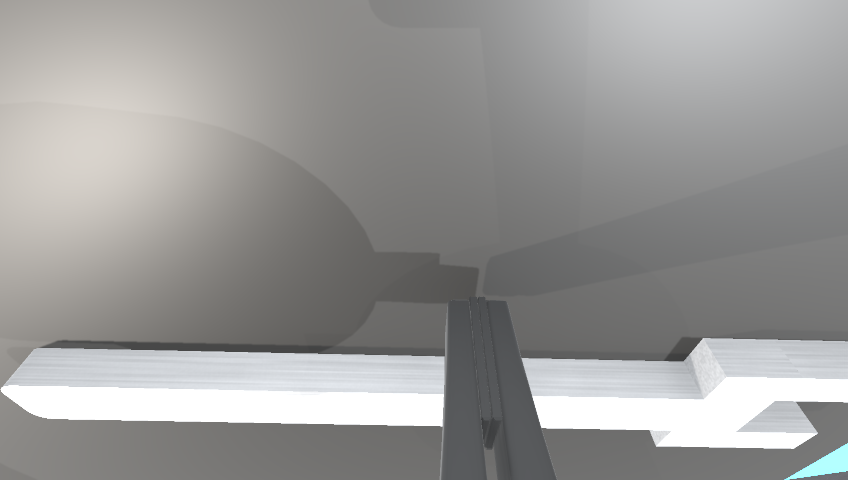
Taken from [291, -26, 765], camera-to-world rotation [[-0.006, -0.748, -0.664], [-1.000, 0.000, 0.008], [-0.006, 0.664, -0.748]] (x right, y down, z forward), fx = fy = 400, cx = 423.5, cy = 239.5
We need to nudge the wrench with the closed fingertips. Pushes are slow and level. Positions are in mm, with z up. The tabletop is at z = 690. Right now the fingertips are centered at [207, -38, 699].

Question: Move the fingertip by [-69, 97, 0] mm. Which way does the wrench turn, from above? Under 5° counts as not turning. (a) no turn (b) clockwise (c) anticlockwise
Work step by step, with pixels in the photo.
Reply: The push goes from [474, 314] to [202, 428].
In the photo, it goes mostly left.
The center of mass is at [471, 392]. Projected to the push's height, it's at [472, 400].
The push's line passes above the center of mass.
Pushing left, above the center of mass, turns it counterclockwise.
Answer: c

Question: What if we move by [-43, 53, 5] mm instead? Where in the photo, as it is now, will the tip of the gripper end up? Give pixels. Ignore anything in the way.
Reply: [300, 409]

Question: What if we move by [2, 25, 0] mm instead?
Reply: [376, 310]
